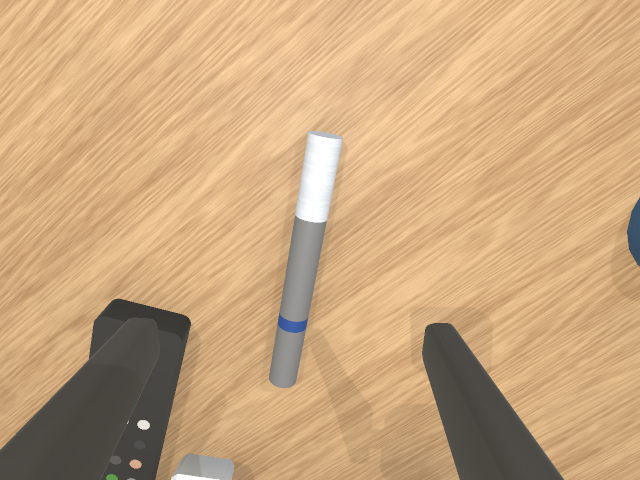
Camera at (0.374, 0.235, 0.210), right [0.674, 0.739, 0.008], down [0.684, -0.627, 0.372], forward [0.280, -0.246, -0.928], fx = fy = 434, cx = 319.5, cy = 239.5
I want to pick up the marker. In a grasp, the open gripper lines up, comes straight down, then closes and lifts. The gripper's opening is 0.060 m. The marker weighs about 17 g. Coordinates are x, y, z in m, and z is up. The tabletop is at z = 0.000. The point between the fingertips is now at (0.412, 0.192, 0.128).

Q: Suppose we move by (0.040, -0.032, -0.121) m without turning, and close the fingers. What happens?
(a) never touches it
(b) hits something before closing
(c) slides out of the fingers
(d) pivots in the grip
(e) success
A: e

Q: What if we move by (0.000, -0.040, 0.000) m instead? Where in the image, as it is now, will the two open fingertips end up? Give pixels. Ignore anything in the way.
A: (55, 428) and (297, 431)

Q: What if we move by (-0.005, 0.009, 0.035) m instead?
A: (89, 421) and (506, 427)

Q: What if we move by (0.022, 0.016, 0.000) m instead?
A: (276, 357) and (534, 361)

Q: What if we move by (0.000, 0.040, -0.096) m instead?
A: (301, 144) and (446, 148)

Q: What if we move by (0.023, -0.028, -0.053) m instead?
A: (206, 335) and (368, 338)

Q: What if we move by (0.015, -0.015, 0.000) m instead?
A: (168, 410) and (413, 413)

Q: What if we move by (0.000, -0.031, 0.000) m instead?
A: (76, 408) and (323, 412)

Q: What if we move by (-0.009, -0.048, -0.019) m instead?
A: (49, 373) and (258, 376)
